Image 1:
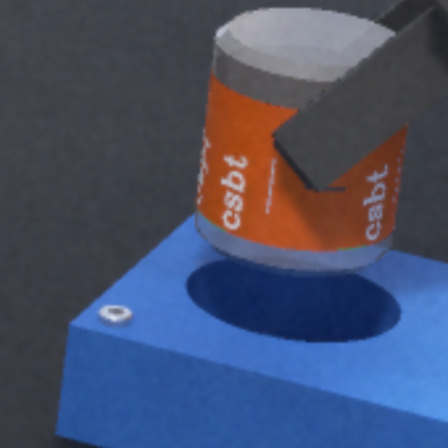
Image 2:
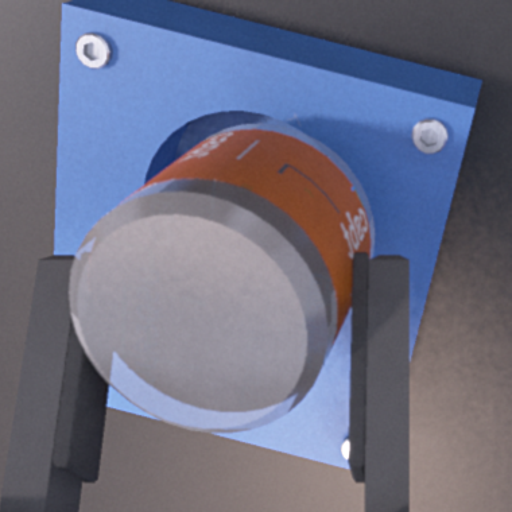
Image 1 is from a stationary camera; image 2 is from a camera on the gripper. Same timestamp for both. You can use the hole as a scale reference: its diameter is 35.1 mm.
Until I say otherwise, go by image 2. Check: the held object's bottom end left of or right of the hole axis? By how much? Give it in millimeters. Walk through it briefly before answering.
Leading end at (273, 224), hole at (247, 218)
Gap along the axis ≈ 6.9 mm
Pushed straight in, it lands at (284, 209)
Its miss has a component of 38.2 px right
Scale that way ≈ 6.07 px/mm
Offset = 38.2 / 6.07 = 6.3 mm
Answer: 6.3 mm right
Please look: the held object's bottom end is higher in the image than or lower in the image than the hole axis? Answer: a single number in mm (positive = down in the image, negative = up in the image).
-1.9
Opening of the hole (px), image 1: (293, 298)
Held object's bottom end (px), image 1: (291, 243)
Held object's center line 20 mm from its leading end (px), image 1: (305, 127)
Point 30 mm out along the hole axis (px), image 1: (319, 123)
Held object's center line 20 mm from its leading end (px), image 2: (232, 276)
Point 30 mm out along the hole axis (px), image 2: (182, 298)
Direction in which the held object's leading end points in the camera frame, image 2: [0.14, -0.44, 0.89]
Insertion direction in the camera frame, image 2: [0.13, -0.46, 0.88]
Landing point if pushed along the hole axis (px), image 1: (285, 282)
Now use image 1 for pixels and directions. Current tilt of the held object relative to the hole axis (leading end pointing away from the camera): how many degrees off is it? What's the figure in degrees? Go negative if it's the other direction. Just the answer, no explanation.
1
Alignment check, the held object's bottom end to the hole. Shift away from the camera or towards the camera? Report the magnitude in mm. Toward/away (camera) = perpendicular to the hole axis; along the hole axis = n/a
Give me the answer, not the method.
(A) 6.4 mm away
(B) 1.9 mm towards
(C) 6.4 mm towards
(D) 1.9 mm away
C
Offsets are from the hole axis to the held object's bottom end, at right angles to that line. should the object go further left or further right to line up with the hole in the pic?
further right
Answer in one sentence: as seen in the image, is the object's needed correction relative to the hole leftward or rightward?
Its needed correction is rightward.
